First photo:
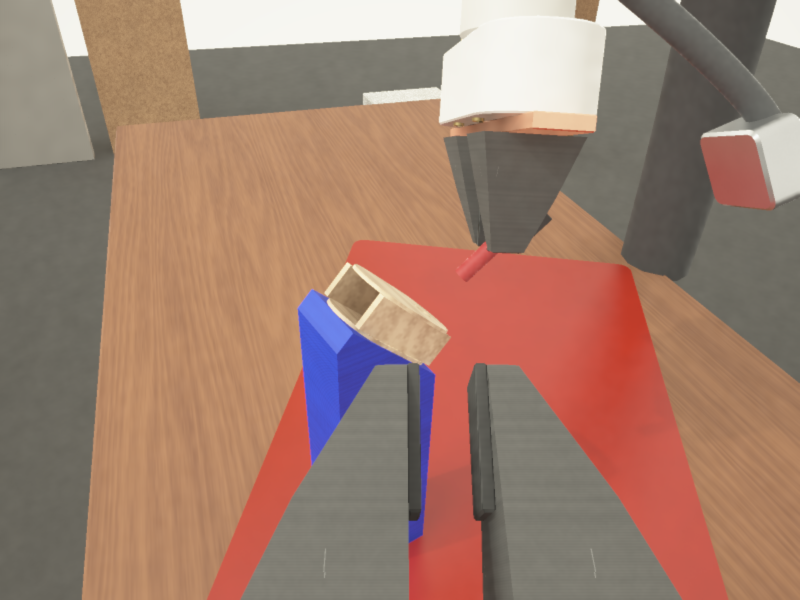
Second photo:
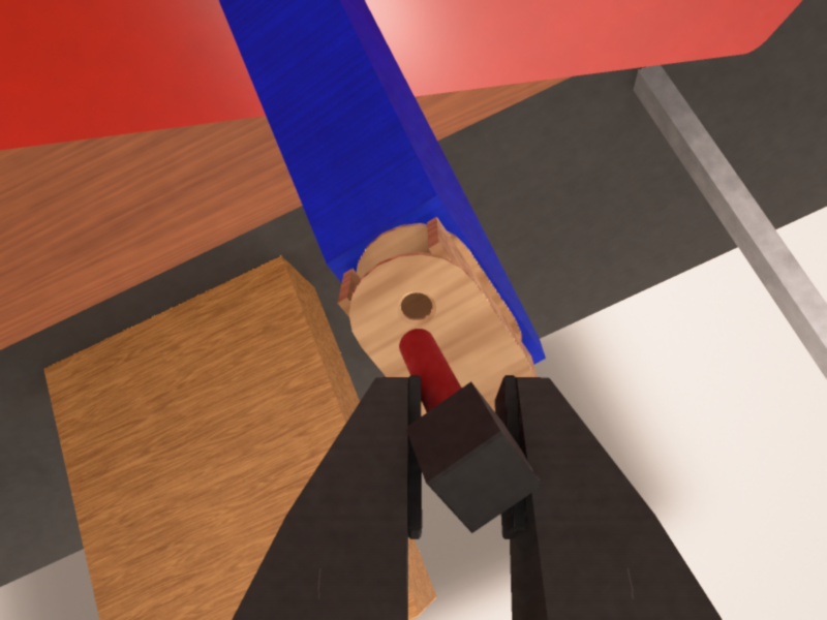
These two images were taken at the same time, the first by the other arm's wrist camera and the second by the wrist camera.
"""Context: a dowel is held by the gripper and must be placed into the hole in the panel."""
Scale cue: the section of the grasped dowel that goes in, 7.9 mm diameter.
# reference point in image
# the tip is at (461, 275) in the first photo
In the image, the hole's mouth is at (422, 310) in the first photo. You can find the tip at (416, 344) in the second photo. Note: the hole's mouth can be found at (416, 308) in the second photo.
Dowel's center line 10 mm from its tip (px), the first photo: (476, 261)
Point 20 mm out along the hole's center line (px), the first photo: (448, 277)
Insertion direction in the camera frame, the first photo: [-0.61, 0.79, 0.09]
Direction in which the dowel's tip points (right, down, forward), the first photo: [-0.70, 0.66, 0.27]
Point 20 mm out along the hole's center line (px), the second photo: (417, 351)
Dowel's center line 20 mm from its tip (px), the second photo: (440, 391)
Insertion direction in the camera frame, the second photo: [0.00, -0.49, 0.87]
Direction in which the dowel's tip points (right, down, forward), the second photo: [-0.22, -0.40, 0.89]
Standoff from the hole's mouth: 24.1 mm
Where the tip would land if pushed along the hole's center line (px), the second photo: (416, 292)
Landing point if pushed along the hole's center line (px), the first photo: (429, 316)
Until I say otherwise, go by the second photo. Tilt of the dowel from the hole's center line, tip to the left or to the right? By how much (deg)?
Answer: 12° left
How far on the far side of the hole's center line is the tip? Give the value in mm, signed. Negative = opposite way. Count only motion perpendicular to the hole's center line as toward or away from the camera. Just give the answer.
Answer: -4.5
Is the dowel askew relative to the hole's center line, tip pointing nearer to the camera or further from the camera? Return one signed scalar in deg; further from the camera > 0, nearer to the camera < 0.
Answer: 6
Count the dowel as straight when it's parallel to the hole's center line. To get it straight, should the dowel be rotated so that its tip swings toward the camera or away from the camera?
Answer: Toward the camera
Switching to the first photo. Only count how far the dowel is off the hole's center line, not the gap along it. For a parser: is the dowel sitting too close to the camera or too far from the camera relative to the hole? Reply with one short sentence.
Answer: It is too far from the camera.
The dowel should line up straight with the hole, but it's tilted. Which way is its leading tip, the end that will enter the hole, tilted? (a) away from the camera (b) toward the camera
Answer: a
